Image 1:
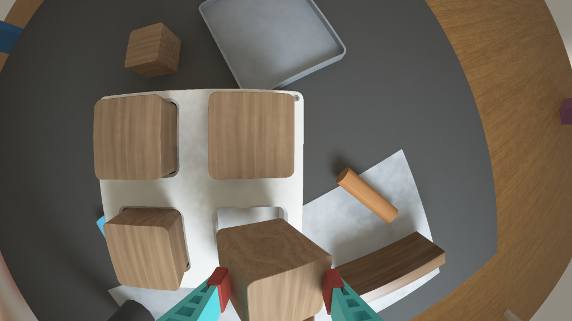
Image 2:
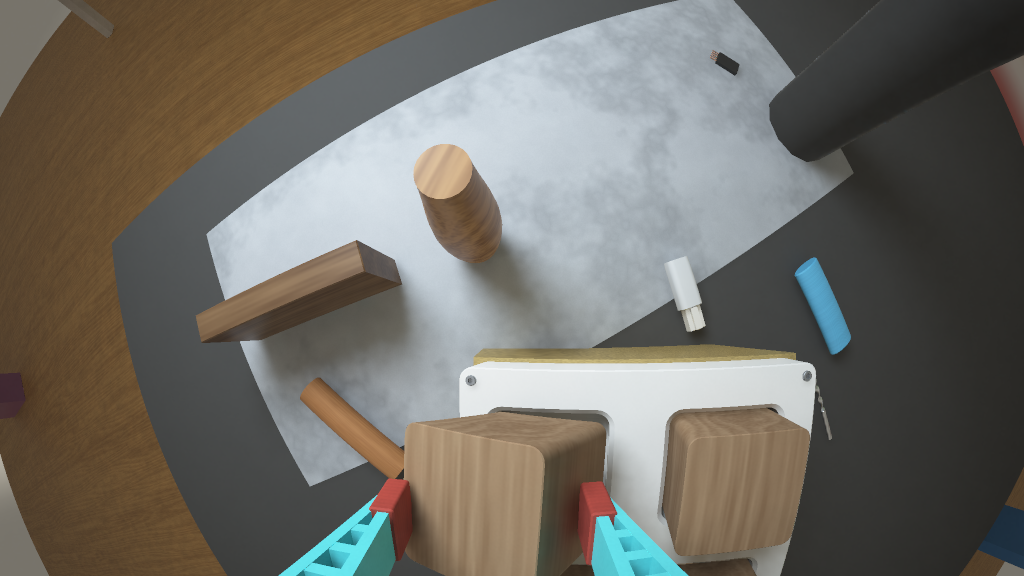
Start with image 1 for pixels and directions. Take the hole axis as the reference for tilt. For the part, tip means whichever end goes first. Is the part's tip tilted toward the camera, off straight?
Yes.

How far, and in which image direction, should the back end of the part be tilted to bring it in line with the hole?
17° to the left

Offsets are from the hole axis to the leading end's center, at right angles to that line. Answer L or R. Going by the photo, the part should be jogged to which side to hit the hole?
R

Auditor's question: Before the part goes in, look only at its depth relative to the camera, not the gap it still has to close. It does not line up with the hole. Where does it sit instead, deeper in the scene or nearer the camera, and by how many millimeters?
Deeper in the scene, 2.8 mm
